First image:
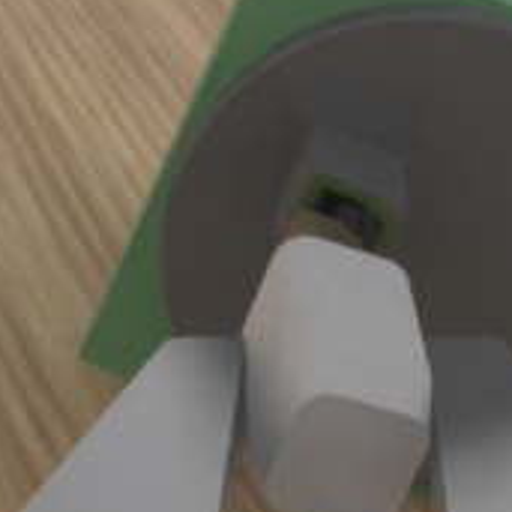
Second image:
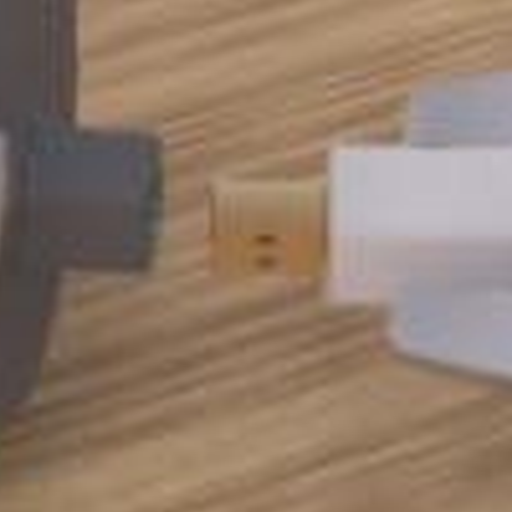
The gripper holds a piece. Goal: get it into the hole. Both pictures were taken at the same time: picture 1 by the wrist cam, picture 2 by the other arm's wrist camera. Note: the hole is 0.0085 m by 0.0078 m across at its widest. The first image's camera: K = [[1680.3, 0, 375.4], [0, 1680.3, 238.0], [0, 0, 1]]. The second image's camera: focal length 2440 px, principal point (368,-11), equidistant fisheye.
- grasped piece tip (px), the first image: (316,250)
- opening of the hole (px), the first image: (339,234)
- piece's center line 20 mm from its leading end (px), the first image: (330,353)
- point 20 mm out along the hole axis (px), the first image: (339,323)
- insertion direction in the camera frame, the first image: [-0.02, -0.41, 0.91]
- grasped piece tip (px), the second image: (212,224)
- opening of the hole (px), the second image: (154,204)
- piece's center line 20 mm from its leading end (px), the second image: (402,226)
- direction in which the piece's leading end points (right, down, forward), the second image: [-1.00, -0.01, -0.02]
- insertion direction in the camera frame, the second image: [-1.00, -0.06, 0.06]
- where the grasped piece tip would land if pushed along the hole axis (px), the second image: (151,220)
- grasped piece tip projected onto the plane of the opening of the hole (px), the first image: (317,224)
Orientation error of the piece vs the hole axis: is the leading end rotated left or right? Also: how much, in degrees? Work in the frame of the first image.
left, 5°
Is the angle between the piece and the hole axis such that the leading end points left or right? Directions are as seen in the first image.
left
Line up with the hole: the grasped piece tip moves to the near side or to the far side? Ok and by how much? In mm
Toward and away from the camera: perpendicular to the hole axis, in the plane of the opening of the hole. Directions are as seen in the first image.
far side, 1.2 mm
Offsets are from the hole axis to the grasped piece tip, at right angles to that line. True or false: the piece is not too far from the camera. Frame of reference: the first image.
True
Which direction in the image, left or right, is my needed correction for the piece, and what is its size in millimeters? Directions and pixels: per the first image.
Right, 2.3 mm
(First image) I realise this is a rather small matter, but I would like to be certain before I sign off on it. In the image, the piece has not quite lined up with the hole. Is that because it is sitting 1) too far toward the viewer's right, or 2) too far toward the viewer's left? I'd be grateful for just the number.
2
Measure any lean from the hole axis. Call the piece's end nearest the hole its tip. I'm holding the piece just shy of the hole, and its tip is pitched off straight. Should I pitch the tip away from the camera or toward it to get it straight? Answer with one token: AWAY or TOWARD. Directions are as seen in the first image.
AWAY
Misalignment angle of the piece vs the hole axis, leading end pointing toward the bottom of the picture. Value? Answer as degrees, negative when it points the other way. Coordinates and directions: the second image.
3
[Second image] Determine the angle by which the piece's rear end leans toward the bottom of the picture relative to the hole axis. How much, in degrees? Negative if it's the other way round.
-3
